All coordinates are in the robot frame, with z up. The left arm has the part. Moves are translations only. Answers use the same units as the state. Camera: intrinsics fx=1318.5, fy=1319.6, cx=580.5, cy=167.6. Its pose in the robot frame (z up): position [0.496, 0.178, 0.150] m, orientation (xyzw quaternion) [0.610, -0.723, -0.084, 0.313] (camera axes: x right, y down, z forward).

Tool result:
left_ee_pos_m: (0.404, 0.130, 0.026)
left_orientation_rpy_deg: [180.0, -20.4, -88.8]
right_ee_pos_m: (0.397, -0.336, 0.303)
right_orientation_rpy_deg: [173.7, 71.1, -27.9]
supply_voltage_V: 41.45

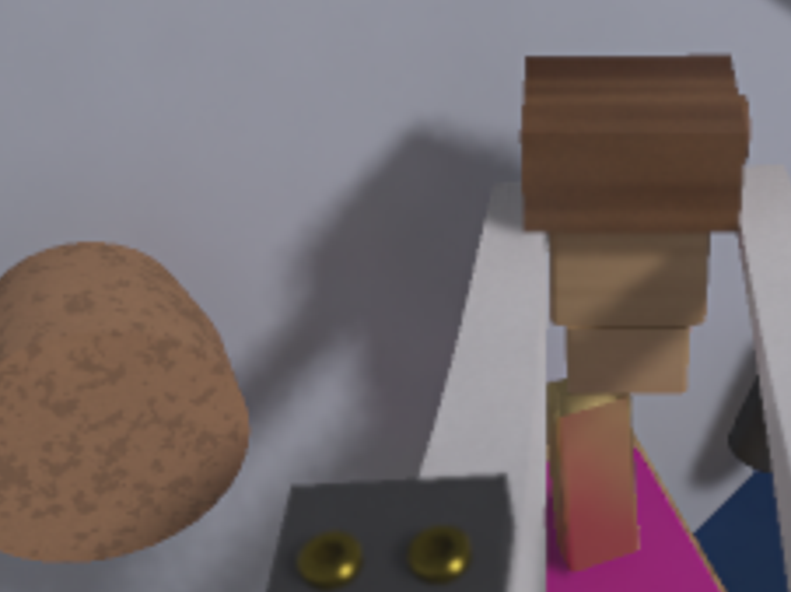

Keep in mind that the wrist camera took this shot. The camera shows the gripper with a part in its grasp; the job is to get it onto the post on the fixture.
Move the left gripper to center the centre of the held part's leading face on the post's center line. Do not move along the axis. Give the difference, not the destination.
(0.000, 0.006, -0.001)
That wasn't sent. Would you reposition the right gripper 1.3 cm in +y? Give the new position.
(0.397, -0.323, 0.303)
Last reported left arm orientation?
[180.0, -20.4, -88.8]
